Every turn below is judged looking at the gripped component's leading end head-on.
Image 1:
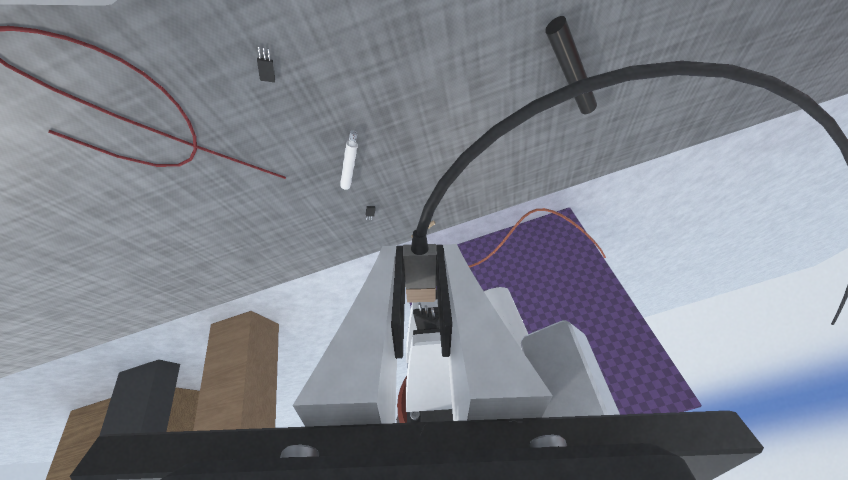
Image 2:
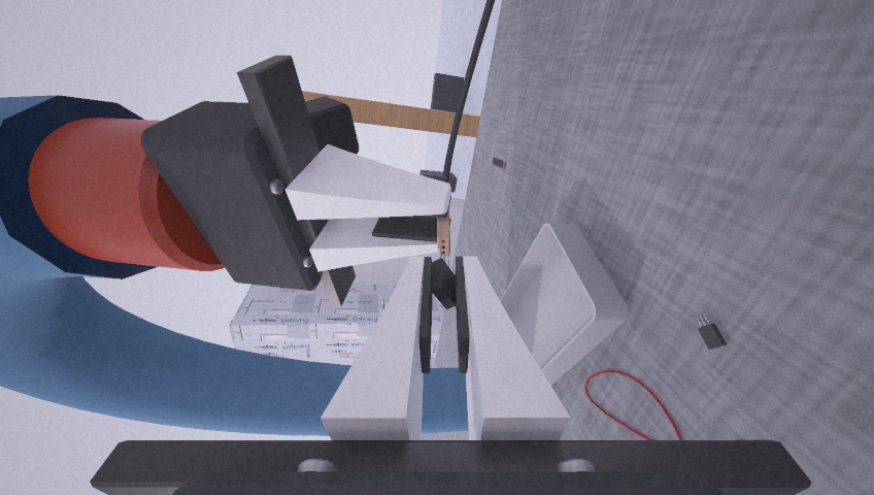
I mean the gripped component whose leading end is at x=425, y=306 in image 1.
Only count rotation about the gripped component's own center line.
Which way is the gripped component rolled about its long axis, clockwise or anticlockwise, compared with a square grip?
Clockwise
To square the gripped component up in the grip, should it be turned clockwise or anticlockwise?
Anticlockwise
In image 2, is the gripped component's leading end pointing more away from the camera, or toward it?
Away
